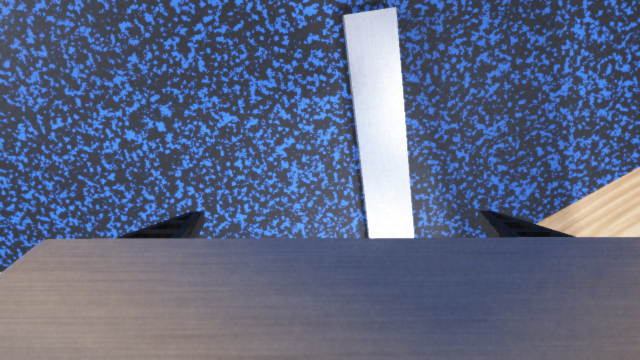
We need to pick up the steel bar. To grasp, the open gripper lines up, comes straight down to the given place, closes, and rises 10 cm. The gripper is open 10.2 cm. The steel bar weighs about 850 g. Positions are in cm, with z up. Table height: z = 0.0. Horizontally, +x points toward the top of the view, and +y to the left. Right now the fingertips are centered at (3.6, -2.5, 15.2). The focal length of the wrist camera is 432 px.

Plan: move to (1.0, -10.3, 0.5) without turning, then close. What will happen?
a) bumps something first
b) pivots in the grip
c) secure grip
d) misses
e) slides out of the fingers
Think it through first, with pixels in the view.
Open fingertips: (367, 162) and (509, 162)
Their height above the table: 0.5 cm
Way in: a finger hits the steel bar at (368, 171).
Answer: a

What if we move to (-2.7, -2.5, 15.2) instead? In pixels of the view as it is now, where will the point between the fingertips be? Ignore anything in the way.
(339, 351)

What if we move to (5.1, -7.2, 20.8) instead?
(555, 256)

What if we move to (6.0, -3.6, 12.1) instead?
(365, 132)

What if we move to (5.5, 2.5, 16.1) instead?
(195, 176)

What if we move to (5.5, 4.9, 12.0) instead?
(165, 144)

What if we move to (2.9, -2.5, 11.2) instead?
(336, 194)

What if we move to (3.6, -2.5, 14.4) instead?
(340, 208)

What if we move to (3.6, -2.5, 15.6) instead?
(342, 221)
